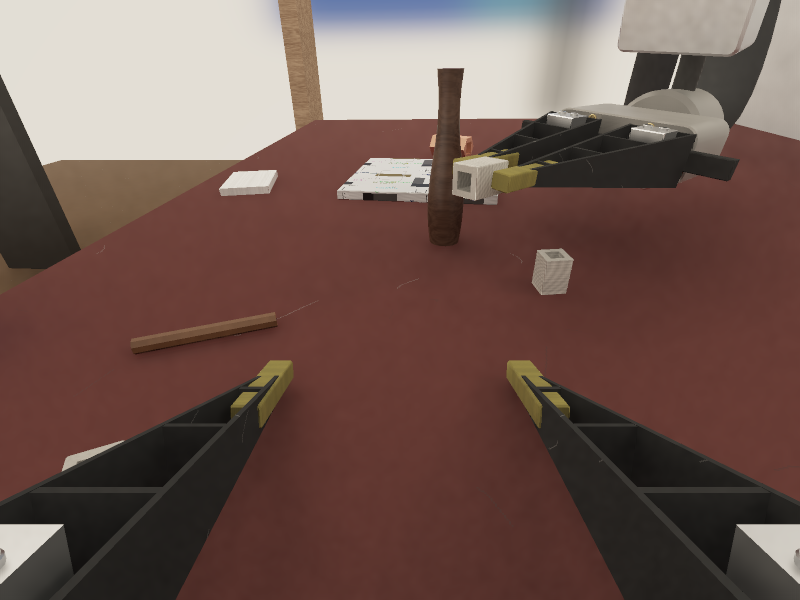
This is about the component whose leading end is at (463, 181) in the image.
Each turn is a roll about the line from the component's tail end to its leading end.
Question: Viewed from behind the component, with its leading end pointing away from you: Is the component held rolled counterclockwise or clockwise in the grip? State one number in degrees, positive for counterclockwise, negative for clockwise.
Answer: -4
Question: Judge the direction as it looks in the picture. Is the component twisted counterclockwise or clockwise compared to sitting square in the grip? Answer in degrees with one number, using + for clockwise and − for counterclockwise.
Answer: -4
